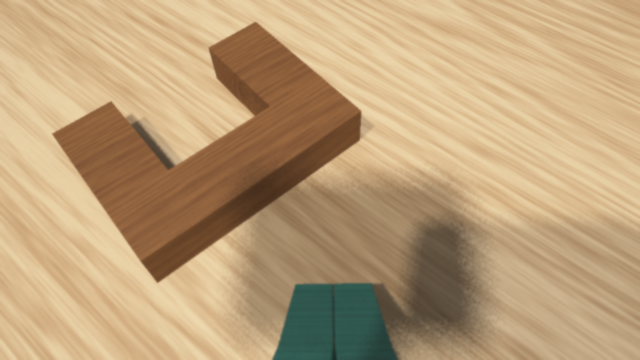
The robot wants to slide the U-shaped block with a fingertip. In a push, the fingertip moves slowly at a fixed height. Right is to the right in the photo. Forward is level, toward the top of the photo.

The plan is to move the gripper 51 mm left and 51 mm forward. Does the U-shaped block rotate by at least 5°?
Yes

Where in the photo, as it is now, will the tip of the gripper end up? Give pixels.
(170, 150)

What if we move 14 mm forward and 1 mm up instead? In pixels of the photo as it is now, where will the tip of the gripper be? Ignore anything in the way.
(332, 253)
